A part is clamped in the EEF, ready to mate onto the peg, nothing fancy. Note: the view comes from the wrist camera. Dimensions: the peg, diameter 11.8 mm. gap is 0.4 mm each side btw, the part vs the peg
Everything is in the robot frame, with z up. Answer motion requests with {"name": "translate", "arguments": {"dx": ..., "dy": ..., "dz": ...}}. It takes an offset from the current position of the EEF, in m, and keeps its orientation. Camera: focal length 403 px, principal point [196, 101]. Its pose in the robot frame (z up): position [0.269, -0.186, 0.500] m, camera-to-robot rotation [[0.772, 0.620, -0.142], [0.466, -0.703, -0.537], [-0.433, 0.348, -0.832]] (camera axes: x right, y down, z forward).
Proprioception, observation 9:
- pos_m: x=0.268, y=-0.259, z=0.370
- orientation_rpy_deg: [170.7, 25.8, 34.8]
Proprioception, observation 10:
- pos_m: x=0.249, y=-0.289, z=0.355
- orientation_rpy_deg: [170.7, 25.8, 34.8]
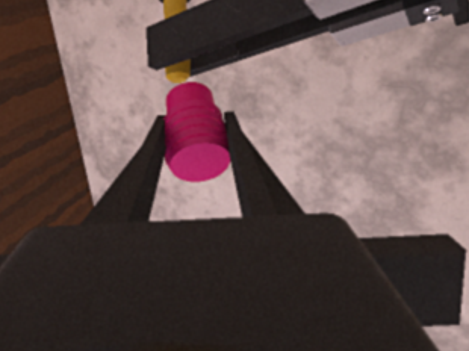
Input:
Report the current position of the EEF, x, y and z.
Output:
x=0.249, y=-0.289, z=0.355
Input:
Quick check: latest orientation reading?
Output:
[170.7, 25.8, 34.8]
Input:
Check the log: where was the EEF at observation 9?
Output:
x=0.268, y=-0.259, z=0.370
